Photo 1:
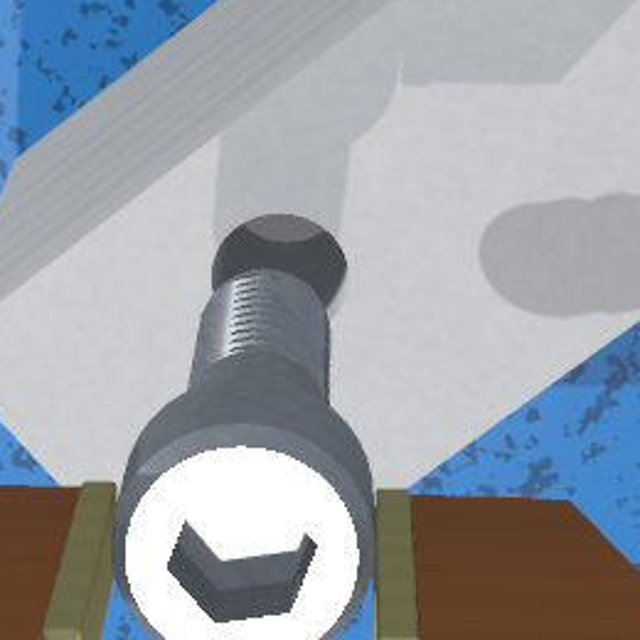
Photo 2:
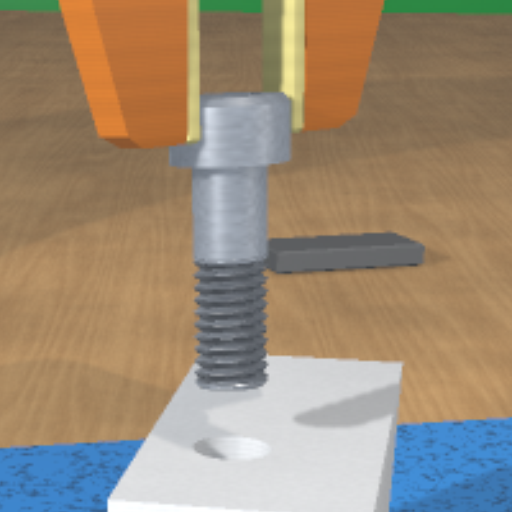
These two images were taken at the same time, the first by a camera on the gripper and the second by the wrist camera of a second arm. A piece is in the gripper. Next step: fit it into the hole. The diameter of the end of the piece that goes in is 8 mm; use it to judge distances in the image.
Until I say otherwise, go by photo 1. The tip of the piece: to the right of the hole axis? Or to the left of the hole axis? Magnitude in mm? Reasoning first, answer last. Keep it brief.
Leading end at (265, 329), hole at (280, 278)
Gap along the axis ≈ 7.3 mm
Pushed straight in, it lands at (269, 278)
Its miss has a component of 10.4 px to the left
Scale that way ≈ 15.88 px/mm
Offset = 10.4 / 15.88 = 0.7 mm
Answer: Left, 0.7 mm

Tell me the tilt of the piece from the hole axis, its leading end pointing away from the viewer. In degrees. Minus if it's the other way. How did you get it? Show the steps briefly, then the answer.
If it were straight, the piece would be seen about 25° from end-on
It's seen about 21° from end-on
Its rear end leans 25 - 21 = 4° toward the viewer, so its leading end points away from the viewer
Answer: +4

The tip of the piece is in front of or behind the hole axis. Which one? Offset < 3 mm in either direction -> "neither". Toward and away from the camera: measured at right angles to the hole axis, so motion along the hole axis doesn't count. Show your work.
Photo 1: leading end at (265, 329), hole at (280, 278)
Photo 2: leading end at (231, 383), hole at (232, 447)
Let g be the gap along the axis, d the offset away from photo 1's camera, and s the offset to the right in photo 1
s ≈ -0.7 mm
In photo 1 it looks 3.1 mm out along the axis: 0.41 g + 0.91 d + 0.01 s = 3.1
In photo 2 it looks 6.8 mm out along the axis: 0.96 g - 0.23 d + 0.19 s = 6.8
Solving: g = 7.3 mm, d = 0.1 mm
Answer: neither

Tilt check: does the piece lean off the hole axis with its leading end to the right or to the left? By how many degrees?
0°
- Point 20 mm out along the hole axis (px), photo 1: (268, 431)
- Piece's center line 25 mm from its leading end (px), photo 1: (245, 516)
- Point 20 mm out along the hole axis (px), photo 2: (241, 262)
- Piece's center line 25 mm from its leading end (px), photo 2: (229, 138)
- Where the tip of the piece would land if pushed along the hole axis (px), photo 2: (228, 449)

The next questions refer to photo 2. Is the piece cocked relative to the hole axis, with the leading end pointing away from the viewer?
No
